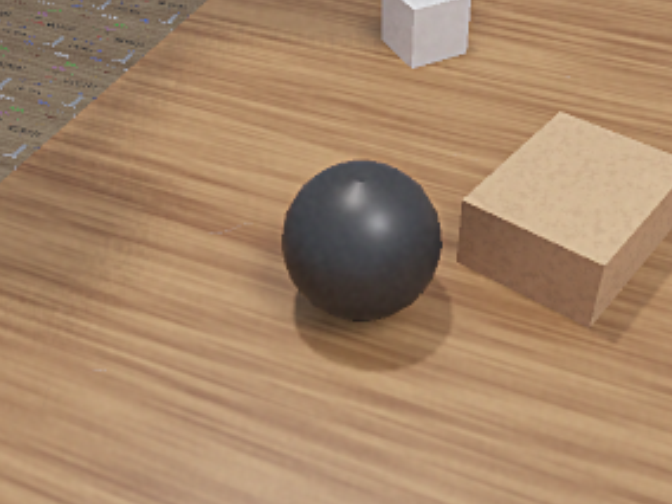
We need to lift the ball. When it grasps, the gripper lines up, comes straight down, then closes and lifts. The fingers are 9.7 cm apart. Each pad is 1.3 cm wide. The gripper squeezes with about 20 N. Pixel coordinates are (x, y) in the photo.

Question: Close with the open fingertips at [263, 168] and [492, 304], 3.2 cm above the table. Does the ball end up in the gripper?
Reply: Yes.
